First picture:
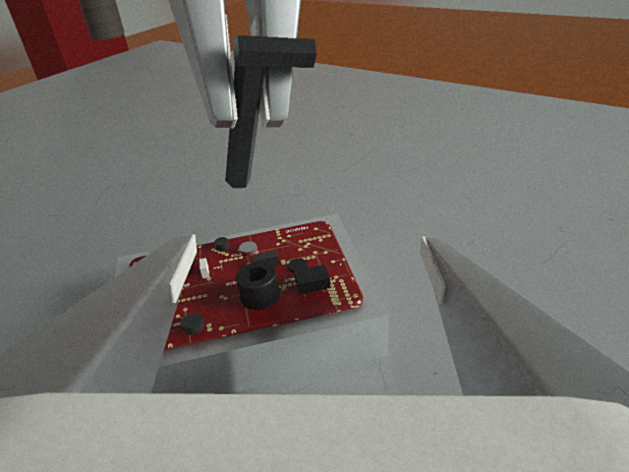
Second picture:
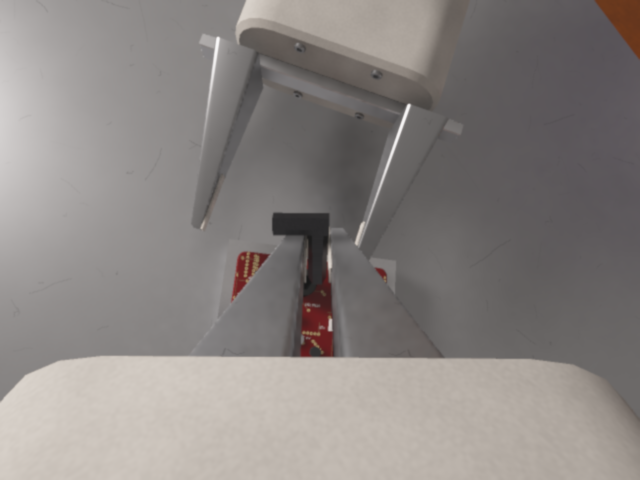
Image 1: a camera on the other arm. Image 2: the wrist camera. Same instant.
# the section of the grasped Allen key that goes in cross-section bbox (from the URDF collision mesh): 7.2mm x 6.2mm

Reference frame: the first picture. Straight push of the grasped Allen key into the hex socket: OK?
No. Swing the grasped Allen key's back end 12.6 degrees left and 17.1 degrees to the far side, pivoting on its tip. Roll it 3.0 degrees clockwise, as seen from its back end. Move the grasped Allen key 1.7 mm to the near side. Then slide it straight in.
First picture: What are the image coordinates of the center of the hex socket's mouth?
(255, 274)
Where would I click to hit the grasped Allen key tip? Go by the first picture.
(237, 181)
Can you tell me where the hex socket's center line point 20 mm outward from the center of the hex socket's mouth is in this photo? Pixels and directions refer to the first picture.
(245, 222)
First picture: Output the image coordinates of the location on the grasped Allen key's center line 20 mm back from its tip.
(243, 124)
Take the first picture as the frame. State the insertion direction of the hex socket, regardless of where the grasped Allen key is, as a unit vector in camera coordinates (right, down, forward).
[0.09, 0.80, 0.59]
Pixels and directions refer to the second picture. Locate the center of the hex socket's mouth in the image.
(303, 282)
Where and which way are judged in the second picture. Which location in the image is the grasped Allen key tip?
(317, 277)
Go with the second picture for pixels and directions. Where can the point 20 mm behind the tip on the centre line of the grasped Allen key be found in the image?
(317, 254)
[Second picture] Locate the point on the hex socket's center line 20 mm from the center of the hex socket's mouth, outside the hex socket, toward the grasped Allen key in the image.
(311, 277)
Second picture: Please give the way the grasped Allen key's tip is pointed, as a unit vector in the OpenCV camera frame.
[-0.01, 0.52, 0.86]
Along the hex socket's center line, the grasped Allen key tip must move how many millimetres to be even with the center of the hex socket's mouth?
32.8 mm
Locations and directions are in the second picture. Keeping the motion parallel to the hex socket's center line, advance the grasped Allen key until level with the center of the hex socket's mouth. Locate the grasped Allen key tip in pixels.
(303, 285)
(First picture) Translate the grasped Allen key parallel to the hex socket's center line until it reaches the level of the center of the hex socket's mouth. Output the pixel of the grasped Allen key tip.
(255, 270)
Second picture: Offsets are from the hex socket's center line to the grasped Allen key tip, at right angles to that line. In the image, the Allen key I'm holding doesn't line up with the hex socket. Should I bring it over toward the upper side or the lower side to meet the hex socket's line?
upper
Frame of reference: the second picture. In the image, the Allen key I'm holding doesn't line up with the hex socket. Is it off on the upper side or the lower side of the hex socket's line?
lower
